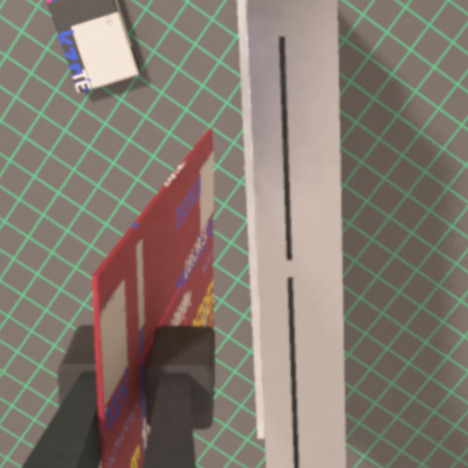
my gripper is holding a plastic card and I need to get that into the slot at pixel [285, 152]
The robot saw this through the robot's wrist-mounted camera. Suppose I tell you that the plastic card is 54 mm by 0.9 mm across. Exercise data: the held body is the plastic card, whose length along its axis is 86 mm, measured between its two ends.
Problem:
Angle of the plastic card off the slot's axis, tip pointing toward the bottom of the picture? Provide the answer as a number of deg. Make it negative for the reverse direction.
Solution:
-3
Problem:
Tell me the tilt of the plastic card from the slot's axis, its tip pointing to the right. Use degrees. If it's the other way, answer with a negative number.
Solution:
9
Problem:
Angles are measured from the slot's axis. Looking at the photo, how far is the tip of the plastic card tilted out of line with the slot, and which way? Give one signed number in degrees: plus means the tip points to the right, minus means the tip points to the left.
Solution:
9°
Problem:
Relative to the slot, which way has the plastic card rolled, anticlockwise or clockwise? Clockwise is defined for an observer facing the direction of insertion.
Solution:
clockwise
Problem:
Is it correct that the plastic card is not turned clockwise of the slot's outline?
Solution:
No
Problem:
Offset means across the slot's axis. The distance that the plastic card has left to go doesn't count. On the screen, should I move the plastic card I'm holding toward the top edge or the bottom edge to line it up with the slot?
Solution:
top
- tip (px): [211, 239]
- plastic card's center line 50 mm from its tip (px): [162, 336]
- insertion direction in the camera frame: [0.02, -0.25, 0.97]
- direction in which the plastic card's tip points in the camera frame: [0.17, -0.30, 0.94]
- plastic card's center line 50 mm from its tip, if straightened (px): [204, 322]
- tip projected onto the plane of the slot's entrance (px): [212, 229]
